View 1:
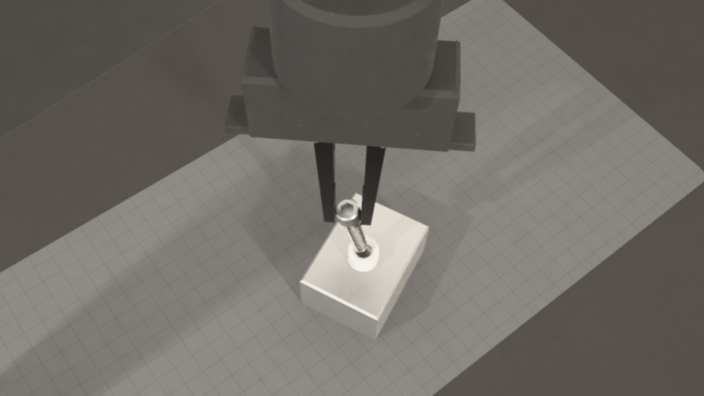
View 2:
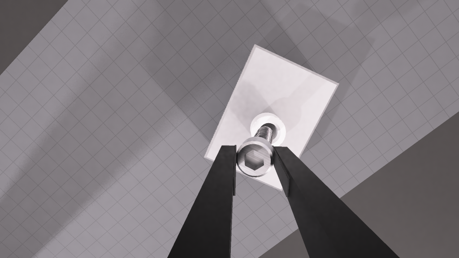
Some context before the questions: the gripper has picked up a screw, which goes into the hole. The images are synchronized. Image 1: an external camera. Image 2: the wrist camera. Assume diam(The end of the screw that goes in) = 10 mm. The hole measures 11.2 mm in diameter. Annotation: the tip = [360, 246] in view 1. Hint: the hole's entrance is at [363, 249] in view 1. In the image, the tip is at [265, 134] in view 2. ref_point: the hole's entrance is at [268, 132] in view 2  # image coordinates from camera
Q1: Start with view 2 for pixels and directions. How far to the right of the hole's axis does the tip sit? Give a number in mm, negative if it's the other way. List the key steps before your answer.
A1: Tip at [265, 134], hole at [268, 132]
Gap along the axis ≈ 4.5 mm
Pushed straight in, it lands at [264, 132]
Its miss has a component of 4.2 px to the left
Scale that way ≈ 1.67 px/mm
Offset = 4.2 / 1.67 = 2.5 mm
Answer: -2.5

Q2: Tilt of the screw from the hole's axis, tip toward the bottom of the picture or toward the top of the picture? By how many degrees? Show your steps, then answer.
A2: Tip at [265, 134]
30 mm back along its center line: [259, 148]
If it were straight, that would be at [271, 148]
The difference has a component of 0.1 px toward the top of the picture
At about 2.05 px/mm, that's 0.1 / 2.05 = 0.0 mm
Its tail end leans asin(0.0 / 30) = 0° that way
Answer: 0°

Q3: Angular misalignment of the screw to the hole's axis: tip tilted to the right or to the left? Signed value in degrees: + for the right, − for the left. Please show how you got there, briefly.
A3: Tip at [265, 134]
30 mm back along its center line: [259, 148]
If it were straight, that would be at [271, 148]
The difference has a component of 12.5 px to the left
At about 2.13 px/mm, that's 12.5 / 2.13 = 5.9 mm
Its tail end leans asin(5.9 / 30) = 11° that way, so its tip points to the right
Answer: 11
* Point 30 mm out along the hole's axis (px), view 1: [365, 227]
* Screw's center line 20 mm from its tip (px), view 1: [354, 231]
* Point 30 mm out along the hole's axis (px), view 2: [275, 146]
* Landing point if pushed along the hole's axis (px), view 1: [359, 249]

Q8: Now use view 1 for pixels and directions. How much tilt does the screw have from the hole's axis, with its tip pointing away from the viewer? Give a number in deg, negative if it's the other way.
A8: 0
